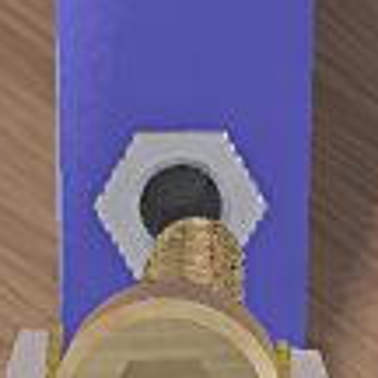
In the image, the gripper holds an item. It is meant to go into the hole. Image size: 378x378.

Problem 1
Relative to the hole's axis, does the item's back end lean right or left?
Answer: Left

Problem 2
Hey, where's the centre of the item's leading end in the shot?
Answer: [196, 262]

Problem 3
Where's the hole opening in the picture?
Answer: [181, 207]

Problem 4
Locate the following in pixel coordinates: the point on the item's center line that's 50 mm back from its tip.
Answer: [175, 369]

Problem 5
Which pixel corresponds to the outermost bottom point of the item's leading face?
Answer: [196, 306]

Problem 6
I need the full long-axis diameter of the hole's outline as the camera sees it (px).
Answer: 84 px

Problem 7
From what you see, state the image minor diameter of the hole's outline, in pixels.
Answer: 82 px

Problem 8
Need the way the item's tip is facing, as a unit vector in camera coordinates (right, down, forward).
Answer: [0.04, -0.20, 0.98]

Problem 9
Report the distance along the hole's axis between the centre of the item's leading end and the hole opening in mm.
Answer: Hard to tell when looking along the axis: roughly 30 to 52 mm. A side view would help.

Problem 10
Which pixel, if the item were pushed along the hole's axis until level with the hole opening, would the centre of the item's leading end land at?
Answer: [181, 202]
